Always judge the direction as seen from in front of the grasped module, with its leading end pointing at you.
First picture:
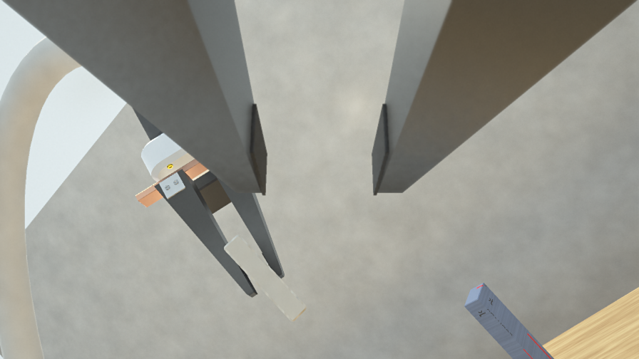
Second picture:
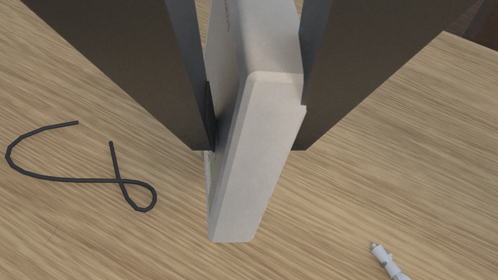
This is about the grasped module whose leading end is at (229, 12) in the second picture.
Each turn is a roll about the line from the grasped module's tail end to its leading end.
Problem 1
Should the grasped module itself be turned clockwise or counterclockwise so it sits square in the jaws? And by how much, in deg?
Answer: 11 deg clockwise
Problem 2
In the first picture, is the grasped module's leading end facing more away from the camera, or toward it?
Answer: Toward
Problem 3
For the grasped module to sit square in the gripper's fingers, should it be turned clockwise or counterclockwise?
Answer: Clockwise
